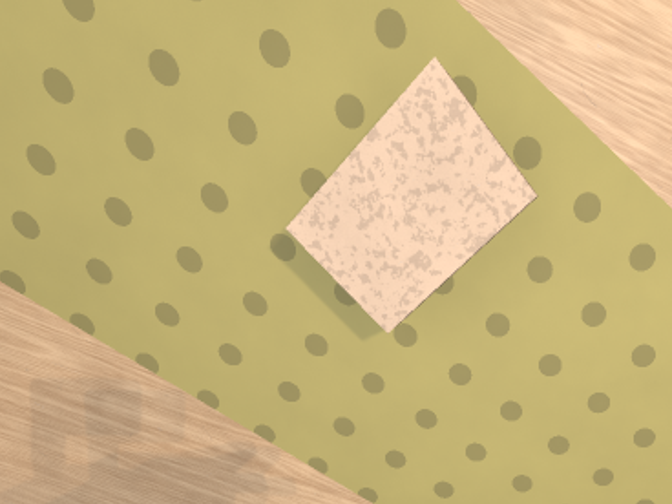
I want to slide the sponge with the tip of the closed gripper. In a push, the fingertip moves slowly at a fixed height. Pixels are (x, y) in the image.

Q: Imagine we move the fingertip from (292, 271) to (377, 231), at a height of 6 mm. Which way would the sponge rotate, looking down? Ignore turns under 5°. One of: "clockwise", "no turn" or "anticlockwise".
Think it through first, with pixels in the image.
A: In the image, it goes mostly right.
The center of mass is at (416, 211).
The push's line passes through the center of mass.
Pushing right, through the center of mass, slides it with almost no turn.
Answer: no turn
